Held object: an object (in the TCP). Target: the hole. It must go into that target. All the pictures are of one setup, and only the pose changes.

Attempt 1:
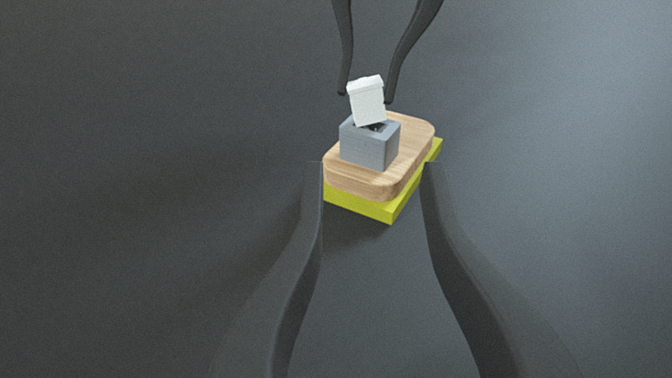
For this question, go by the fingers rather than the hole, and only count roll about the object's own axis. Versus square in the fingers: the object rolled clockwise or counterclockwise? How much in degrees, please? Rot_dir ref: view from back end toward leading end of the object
15° counterclockwise

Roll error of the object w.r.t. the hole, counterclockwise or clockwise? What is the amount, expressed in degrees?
37° counterclockwise

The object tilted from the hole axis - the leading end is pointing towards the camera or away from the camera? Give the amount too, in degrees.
1° towards

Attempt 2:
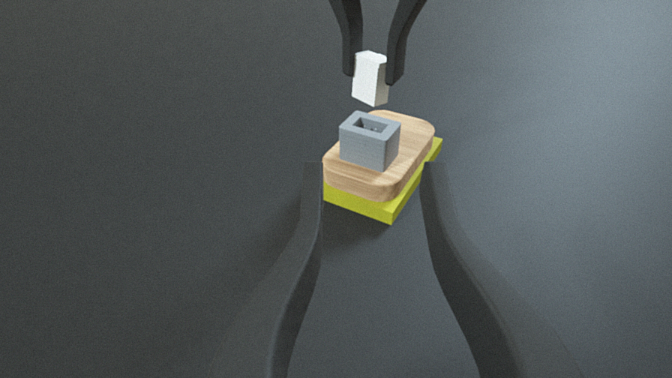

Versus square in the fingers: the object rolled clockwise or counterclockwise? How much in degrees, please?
21° clockwise

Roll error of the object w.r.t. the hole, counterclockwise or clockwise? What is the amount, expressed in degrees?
21° clockwise

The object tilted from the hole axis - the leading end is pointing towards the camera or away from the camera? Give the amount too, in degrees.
6° towards

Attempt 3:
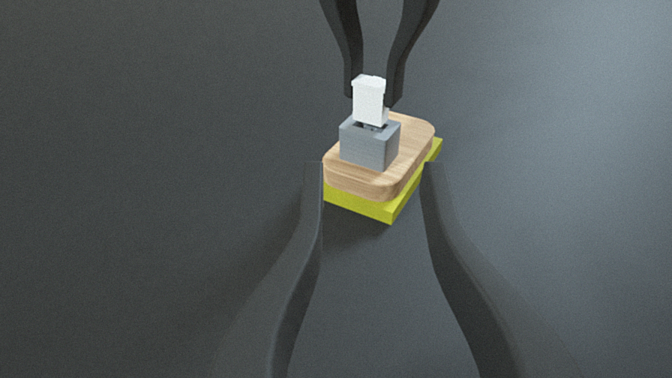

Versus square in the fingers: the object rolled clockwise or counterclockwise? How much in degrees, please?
0°

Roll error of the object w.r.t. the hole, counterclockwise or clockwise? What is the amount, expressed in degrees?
0°

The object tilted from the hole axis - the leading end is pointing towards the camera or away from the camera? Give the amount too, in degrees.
0°

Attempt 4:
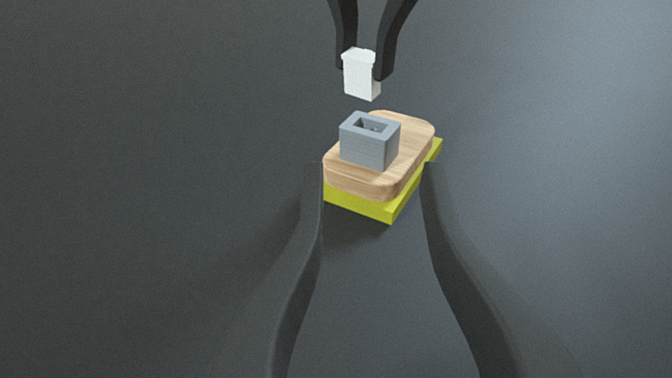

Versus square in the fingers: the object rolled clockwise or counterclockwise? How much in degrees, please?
0°

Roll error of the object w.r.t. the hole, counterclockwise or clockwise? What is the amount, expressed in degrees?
6° clockwise

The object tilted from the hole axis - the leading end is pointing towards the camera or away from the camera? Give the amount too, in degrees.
5° away

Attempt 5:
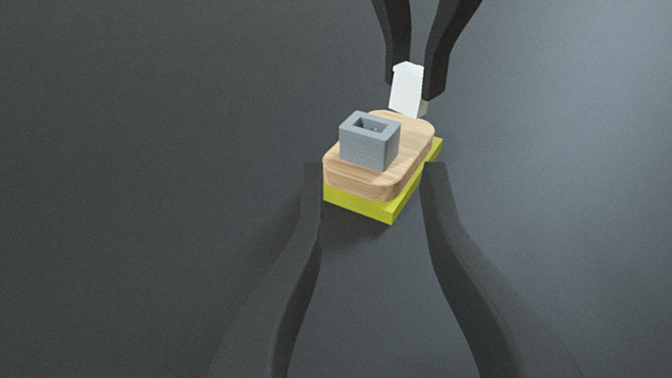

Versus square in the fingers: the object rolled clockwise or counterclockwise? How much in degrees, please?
6° counterclockwise

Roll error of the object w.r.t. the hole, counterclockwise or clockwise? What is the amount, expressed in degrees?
13° clockwise

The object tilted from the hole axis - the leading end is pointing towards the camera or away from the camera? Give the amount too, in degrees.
2° towards

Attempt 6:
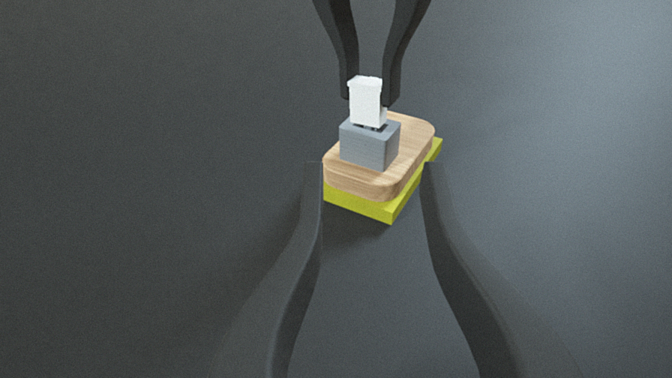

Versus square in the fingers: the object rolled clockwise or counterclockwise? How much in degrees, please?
0°

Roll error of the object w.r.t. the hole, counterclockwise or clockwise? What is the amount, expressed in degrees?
0°

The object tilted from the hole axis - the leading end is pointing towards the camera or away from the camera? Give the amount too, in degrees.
4° towards

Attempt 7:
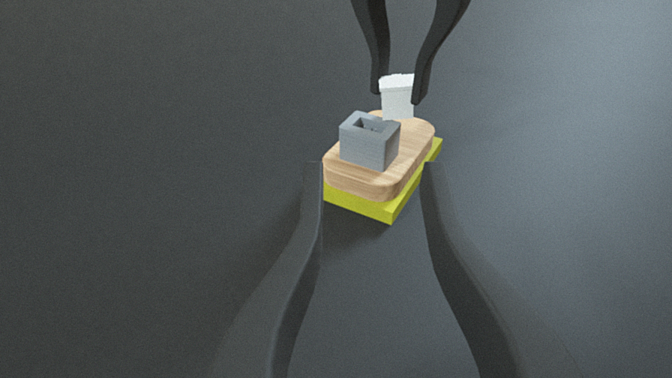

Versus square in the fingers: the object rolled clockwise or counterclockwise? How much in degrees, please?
27° counterclockwise

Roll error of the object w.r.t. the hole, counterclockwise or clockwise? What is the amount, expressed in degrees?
27° counterclockwise

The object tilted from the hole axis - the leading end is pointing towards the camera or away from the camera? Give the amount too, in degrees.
11° away
